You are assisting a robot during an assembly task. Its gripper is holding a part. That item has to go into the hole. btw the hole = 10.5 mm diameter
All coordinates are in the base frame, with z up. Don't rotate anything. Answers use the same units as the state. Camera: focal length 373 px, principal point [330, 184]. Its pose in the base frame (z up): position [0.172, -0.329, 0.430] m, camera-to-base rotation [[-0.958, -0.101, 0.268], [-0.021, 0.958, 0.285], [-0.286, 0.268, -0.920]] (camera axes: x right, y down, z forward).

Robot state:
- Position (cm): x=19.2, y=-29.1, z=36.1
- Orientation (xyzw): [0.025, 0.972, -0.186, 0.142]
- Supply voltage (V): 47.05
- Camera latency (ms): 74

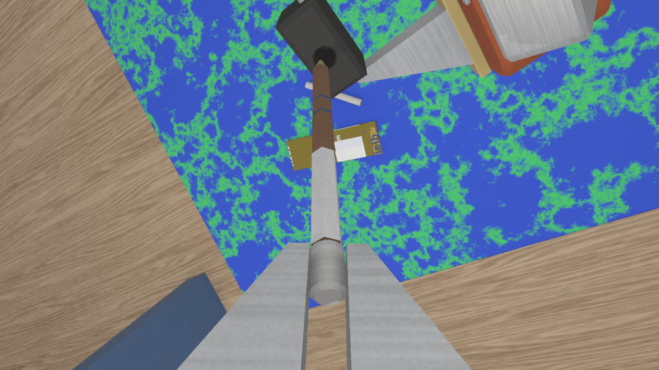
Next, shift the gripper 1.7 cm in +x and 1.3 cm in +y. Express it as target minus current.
x=1.7, y=1.3, z=0.0
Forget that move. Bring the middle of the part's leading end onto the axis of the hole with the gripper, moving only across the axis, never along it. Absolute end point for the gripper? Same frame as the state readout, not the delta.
x=19.0, y=-29.1, z=36.1
